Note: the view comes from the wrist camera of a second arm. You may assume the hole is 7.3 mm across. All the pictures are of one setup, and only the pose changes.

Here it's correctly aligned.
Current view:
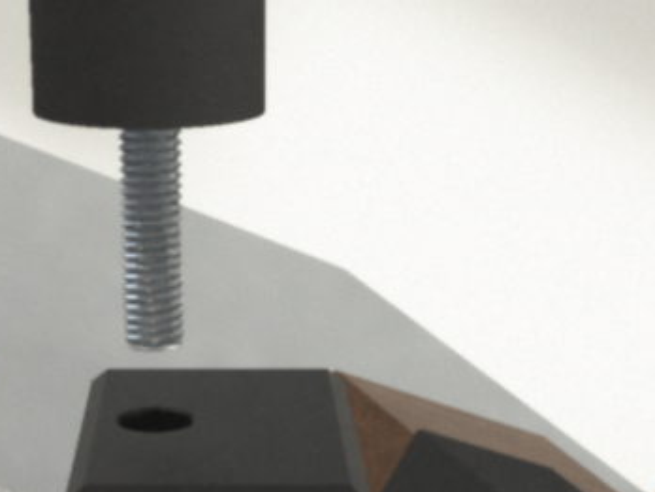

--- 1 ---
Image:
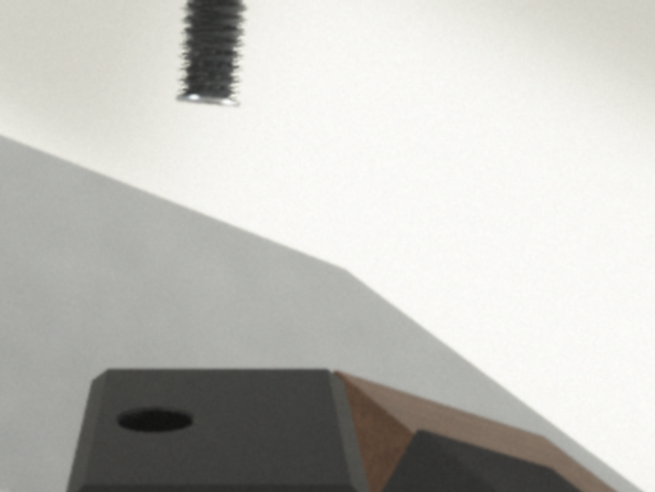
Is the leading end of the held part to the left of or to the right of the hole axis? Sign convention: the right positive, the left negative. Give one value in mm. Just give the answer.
5.1
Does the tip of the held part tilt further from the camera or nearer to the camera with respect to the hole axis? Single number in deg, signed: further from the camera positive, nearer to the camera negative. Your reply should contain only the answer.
-10
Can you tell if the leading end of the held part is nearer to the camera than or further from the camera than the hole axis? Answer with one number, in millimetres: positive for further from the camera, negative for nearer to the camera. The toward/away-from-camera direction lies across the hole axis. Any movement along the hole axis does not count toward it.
-4.7
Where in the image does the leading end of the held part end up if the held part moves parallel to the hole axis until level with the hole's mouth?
x=208, y=434

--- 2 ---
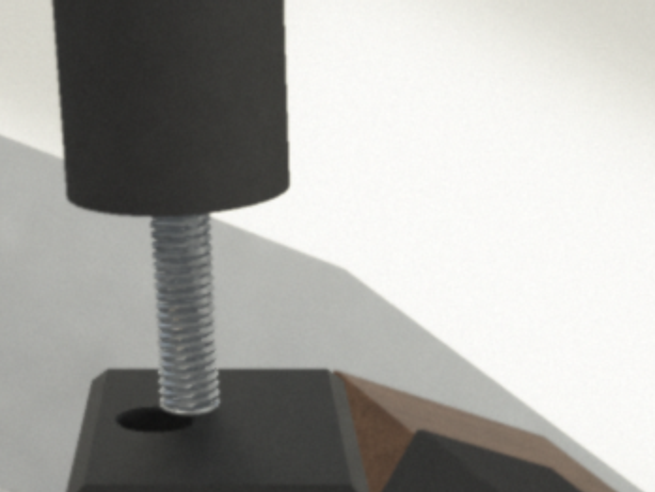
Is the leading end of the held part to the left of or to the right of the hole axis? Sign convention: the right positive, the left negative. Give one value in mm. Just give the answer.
3.4
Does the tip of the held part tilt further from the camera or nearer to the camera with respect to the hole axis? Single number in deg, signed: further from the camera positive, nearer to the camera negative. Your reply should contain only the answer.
2
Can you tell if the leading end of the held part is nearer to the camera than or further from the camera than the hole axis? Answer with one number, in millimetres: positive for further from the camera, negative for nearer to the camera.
3.2
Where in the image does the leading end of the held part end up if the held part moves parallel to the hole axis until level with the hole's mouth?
x=190, y=408

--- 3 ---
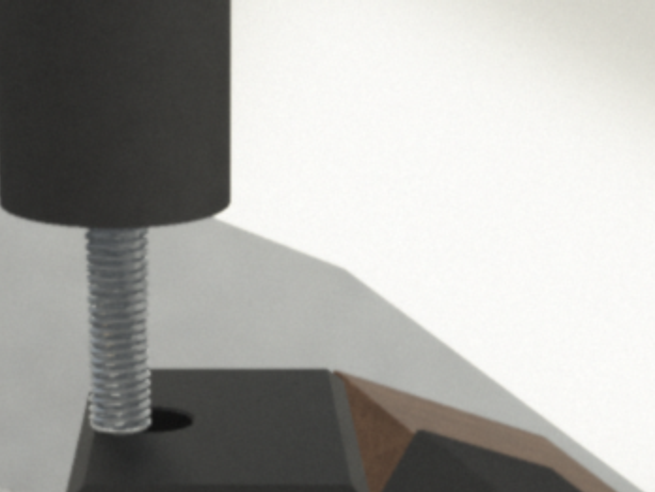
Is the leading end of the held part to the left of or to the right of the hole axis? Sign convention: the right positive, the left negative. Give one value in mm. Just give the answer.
-3.4
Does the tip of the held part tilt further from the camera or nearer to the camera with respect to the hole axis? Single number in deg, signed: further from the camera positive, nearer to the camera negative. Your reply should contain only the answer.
1
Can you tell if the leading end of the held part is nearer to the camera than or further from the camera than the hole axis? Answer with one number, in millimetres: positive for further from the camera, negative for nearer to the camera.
-2.0
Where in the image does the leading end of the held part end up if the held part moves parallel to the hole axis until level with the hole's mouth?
x=120, y=426

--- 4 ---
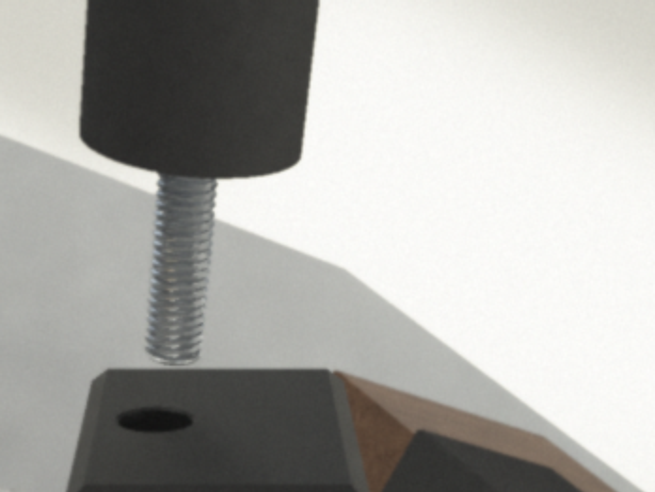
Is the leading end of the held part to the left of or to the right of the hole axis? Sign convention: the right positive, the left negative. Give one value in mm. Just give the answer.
1.8
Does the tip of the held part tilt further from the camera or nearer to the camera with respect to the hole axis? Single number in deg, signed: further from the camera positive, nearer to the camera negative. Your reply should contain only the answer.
8
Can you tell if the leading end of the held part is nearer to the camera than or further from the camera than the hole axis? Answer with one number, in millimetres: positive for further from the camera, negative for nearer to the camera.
7.0
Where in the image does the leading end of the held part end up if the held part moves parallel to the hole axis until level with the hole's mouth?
x=172, y=396

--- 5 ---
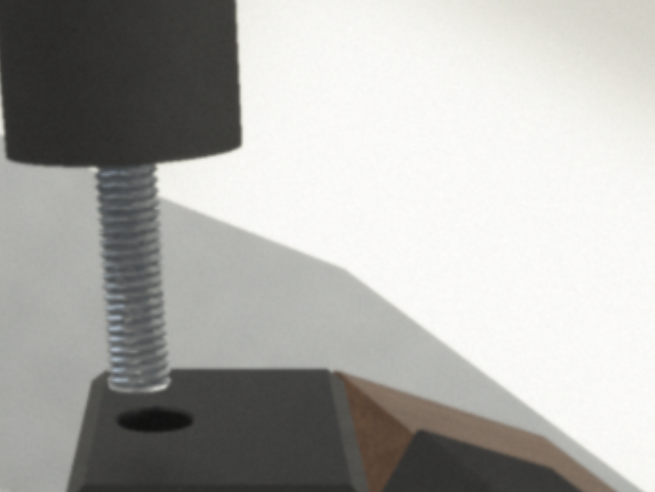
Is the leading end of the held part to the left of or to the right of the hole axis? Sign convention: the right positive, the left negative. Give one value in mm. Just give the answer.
-1.4
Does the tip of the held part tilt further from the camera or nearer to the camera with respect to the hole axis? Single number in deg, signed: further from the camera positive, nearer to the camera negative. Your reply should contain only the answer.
-2
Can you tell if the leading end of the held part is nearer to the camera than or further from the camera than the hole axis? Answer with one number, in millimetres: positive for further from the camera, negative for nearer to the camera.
-4.8
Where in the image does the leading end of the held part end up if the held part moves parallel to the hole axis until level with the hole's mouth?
x=140, y=435

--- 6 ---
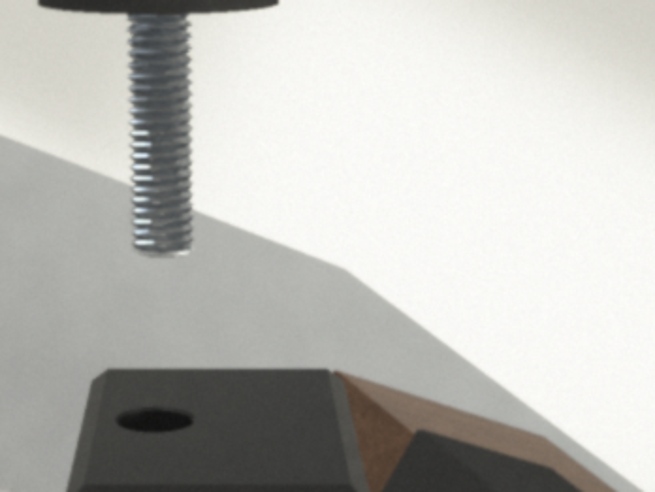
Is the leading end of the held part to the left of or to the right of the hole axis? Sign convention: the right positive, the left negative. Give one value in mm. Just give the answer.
1.0
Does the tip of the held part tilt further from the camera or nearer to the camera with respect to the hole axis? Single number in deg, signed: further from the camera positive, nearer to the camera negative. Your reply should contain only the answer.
0
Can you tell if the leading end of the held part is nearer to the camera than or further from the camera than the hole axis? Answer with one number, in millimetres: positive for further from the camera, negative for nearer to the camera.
-1.0
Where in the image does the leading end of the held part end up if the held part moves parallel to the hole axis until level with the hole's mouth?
x=165, y=422

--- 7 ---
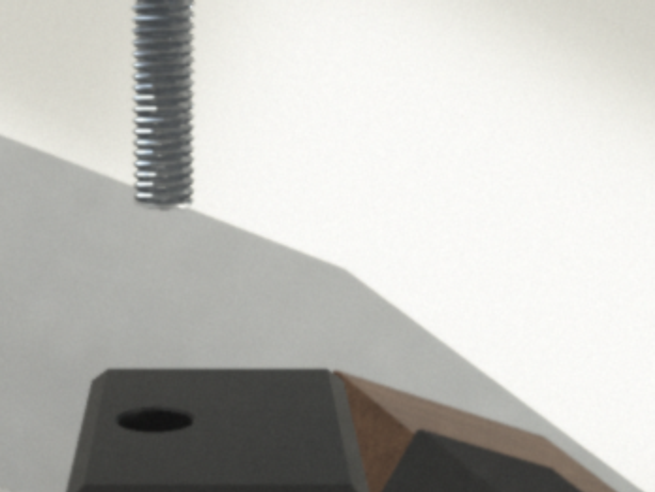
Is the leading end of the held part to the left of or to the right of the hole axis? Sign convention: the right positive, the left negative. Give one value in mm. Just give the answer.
1.2
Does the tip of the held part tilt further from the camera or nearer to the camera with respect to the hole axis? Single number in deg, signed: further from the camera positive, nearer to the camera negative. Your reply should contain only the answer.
0
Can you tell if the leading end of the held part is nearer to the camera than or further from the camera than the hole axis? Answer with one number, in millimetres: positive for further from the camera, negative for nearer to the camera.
4.4
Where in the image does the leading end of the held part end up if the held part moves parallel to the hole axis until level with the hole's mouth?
x=166, y=405
